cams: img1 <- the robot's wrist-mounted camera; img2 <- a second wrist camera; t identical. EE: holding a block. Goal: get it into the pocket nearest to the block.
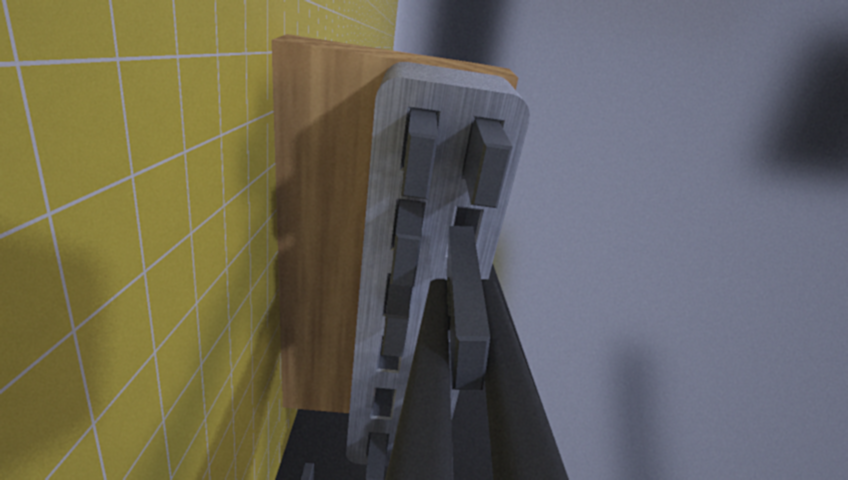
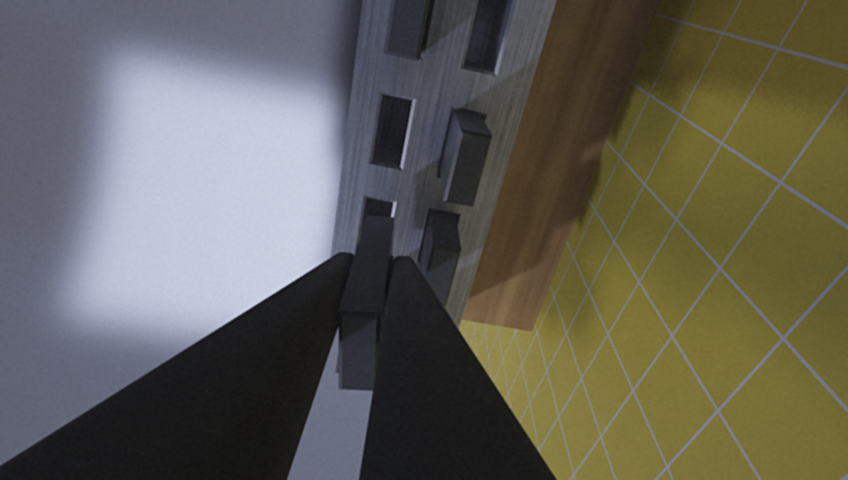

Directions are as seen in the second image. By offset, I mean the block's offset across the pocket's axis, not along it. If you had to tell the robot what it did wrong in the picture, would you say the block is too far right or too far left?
I'd say it's too far right.

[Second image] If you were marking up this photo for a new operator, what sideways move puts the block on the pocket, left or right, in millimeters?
Left, 2.7 mm

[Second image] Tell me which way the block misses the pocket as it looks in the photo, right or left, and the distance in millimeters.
Right, 2.7 millimeters

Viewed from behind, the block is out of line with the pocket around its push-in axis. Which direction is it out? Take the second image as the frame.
Counterclockwise

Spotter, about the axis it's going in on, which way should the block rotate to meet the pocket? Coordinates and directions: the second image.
Clockwise

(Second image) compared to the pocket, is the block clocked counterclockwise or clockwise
counterclockwise

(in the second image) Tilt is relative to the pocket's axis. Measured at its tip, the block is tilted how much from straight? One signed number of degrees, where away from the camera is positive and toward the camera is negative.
+3°
